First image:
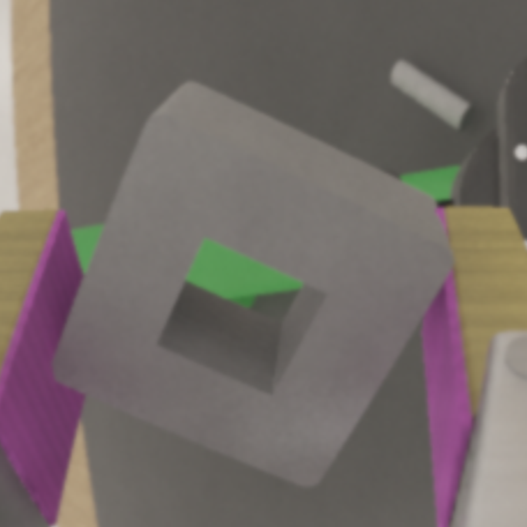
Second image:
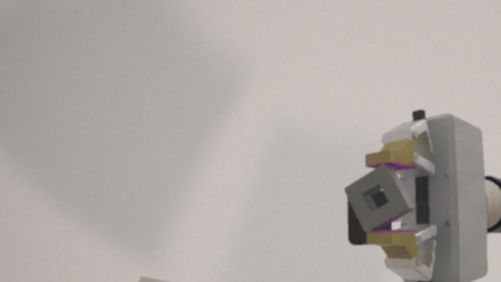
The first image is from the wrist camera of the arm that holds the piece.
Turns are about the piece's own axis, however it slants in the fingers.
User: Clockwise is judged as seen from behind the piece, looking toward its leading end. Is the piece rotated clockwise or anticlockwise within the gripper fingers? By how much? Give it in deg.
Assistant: Clockwise, 27°

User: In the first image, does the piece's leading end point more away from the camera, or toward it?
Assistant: Away

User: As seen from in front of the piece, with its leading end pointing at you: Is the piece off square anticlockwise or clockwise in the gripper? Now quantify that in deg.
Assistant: Anticlockwise, 27°

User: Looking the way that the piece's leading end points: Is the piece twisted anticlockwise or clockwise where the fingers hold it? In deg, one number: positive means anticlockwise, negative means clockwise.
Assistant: -27

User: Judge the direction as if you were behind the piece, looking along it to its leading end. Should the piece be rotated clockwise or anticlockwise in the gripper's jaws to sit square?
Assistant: Anticlockwise
